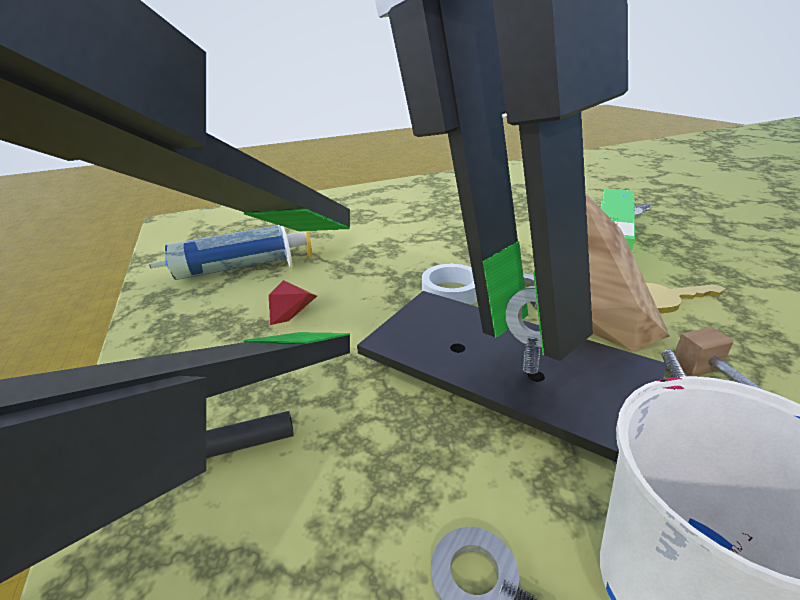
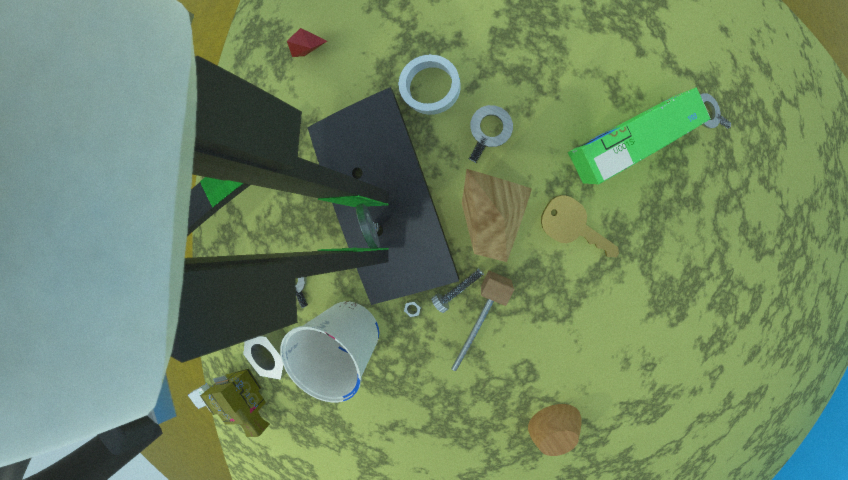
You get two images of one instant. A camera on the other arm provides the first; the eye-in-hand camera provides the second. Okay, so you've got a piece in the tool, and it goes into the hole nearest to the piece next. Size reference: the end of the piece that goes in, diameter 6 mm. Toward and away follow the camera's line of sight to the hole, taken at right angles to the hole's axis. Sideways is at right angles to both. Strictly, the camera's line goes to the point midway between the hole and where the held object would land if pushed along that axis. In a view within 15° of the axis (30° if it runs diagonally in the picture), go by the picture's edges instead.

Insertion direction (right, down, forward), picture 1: [0.04, 0.85, 0.52]
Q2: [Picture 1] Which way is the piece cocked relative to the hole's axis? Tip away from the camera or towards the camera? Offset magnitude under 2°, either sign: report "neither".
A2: Towards
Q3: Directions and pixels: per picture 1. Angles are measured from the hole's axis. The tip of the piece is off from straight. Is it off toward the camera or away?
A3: toward
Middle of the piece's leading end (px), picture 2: (374, 227)
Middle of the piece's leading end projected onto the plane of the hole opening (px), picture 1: (529, 374)
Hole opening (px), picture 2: (377, 230)
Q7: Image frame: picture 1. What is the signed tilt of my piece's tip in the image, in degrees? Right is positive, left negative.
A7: 2°
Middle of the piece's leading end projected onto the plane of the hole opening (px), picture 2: (375, 226)
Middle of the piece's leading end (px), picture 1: (530, 370)
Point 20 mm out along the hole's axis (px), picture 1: (542, 336)
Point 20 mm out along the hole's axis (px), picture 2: (365, 236)
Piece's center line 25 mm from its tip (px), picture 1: (536, 311)
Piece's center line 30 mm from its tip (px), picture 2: (365, 225)
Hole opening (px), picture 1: (536, 376)
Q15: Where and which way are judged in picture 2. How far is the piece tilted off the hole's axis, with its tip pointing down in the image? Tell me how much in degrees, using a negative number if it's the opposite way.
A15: +4
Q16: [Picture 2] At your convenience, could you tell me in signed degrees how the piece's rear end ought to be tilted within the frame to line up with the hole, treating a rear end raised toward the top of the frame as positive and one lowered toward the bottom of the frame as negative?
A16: -4°
